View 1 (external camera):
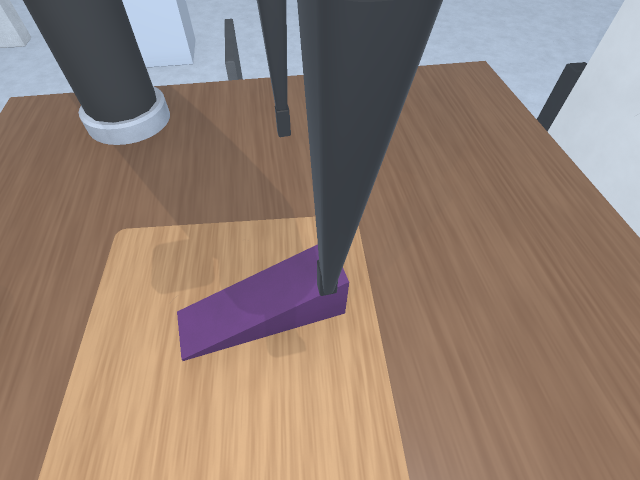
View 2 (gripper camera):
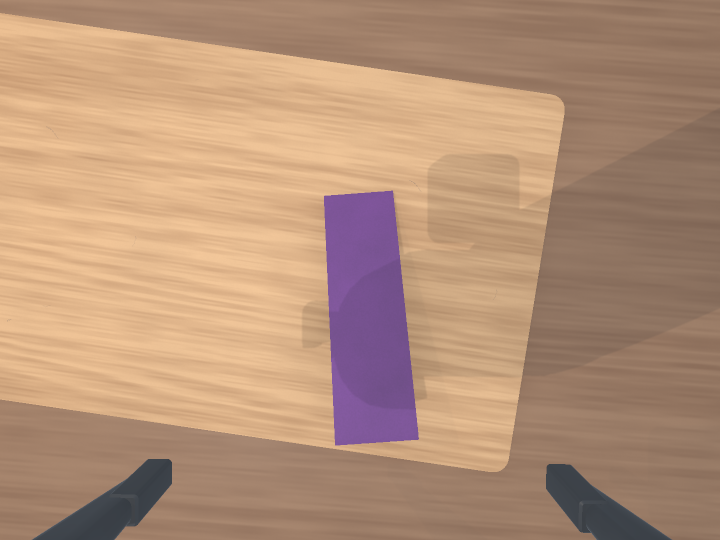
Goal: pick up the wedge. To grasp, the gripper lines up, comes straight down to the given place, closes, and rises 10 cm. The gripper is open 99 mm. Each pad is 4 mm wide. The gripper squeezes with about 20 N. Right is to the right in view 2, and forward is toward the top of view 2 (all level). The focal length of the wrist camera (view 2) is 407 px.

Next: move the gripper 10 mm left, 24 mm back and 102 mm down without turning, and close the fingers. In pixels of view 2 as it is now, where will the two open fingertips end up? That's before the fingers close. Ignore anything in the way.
[246, 413] and [437, 416]

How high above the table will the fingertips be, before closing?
16 mm

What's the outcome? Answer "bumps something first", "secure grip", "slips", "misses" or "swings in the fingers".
secure grip

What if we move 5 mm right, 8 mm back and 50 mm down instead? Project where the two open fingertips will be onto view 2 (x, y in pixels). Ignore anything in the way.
[246, 425] and [501, 428]
